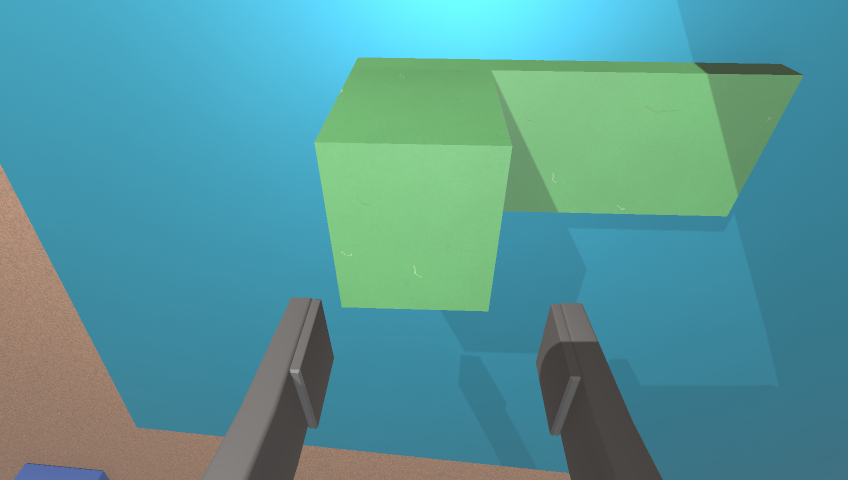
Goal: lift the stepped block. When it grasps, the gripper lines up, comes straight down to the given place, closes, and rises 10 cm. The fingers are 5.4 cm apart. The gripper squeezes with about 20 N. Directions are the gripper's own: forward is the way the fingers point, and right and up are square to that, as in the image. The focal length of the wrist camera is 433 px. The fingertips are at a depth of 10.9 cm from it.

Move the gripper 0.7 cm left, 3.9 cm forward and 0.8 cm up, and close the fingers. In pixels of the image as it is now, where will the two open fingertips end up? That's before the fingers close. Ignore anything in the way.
(327, 213) and (501, 216)

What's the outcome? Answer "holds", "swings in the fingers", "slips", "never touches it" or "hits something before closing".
holds

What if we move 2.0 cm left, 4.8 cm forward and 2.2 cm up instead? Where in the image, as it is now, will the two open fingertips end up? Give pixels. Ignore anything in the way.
(286, 160) and (460, 162)

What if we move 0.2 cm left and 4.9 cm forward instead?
(352, 216) and (510, 218)
